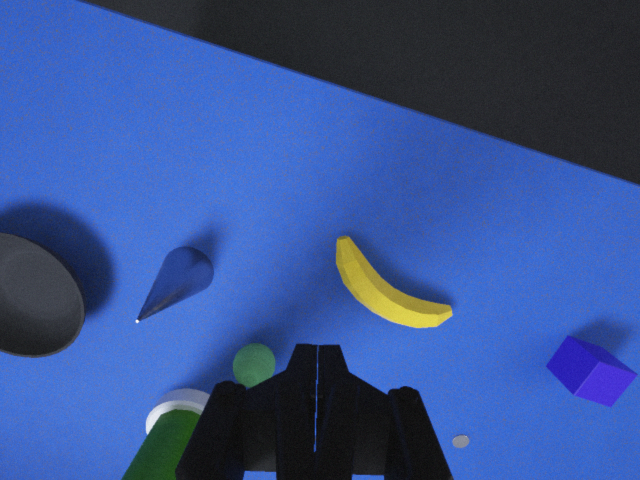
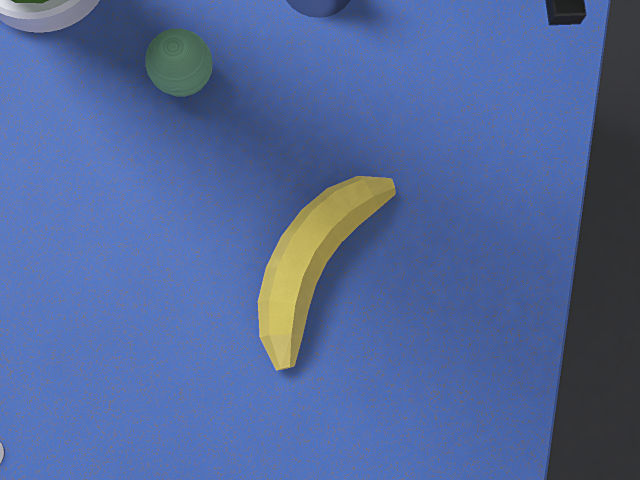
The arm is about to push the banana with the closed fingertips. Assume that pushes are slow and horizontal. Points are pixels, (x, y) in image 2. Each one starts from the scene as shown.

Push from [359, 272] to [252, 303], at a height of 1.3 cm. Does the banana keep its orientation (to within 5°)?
No.

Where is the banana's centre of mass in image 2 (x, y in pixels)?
[312, 254]

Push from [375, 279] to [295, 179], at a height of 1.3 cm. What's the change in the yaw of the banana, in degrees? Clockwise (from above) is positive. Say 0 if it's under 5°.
-49
